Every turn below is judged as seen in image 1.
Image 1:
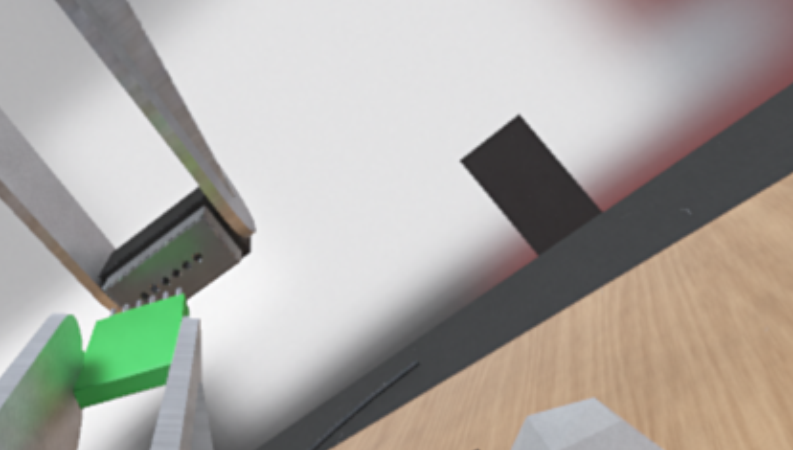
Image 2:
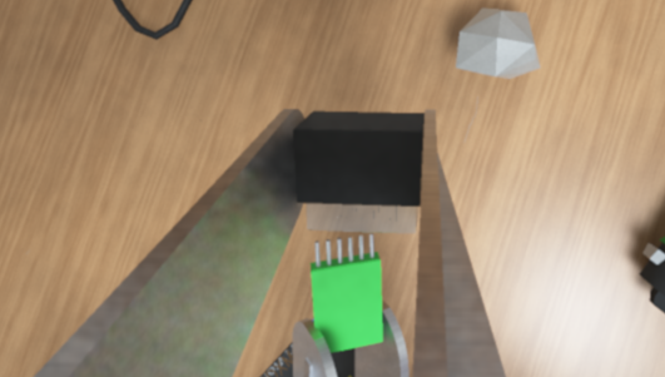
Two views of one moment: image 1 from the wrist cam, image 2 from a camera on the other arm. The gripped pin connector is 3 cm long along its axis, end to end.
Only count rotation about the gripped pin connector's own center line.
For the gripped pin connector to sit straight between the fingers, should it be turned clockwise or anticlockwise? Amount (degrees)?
Clockwise, 19 deg
